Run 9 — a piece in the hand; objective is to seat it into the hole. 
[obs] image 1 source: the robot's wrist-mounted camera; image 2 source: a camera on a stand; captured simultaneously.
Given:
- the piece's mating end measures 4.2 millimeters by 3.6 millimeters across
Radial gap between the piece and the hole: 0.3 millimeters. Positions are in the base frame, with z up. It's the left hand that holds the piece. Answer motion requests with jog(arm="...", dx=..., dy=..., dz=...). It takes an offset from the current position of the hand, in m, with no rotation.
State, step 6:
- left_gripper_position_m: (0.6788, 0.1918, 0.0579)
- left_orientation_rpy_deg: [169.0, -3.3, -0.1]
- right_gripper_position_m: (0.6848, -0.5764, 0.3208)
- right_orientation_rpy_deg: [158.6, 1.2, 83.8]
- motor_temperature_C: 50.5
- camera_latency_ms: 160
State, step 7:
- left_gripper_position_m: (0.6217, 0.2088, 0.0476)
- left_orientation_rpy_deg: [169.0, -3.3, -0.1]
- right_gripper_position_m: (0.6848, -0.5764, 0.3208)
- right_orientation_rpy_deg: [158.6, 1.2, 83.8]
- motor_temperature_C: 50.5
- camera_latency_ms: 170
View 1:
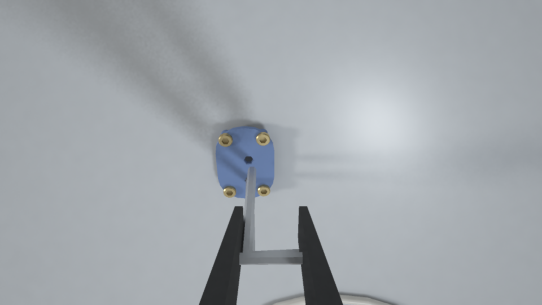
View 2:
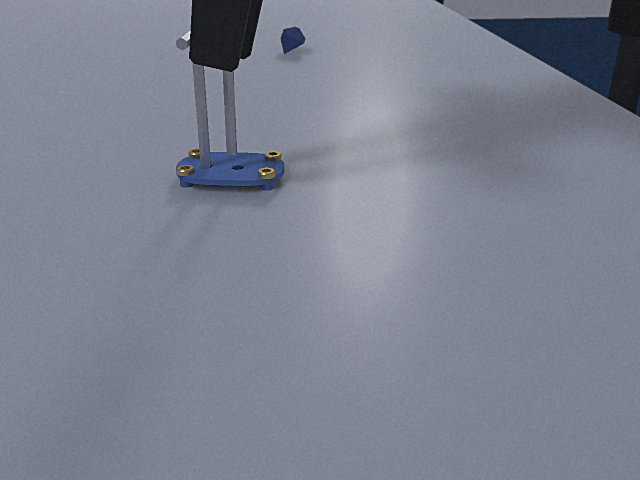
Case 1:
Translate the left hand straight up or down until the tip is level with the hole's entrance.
jog(arm="left", dx=0.0000, dy=0.0000, dz=-0.0058)
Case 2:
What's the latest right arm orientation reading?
[158.6, 1.2, 83.8]
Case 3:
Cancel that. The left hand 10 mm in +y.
jog(arm="left", dx=0.0000, dy=0.0100, dz=0.0000)
